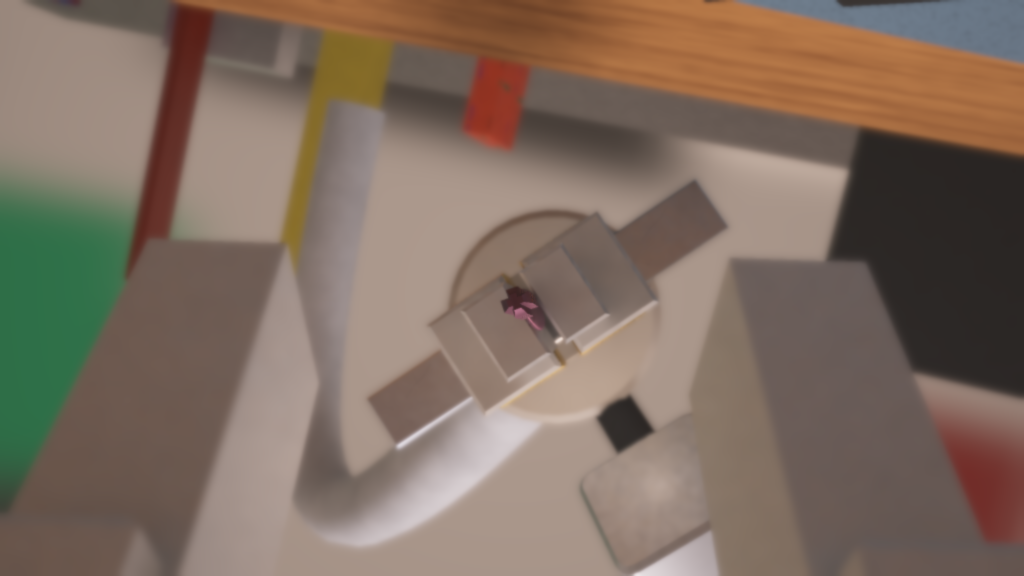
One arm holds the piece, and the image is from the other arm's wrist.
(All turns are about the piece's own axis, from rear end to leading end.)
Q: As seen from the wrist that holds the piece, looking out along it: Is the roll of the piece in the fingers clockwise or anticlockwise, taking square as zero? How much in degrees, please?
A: anticlockwise, 14°

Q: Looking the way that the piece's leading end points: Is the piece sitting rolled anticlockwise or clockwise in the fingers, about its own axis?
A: anticlockwise

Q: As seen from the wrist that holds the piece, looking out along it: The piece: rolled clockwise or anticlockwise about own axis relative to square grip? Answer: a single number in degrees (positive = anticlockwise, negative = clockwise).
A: 14
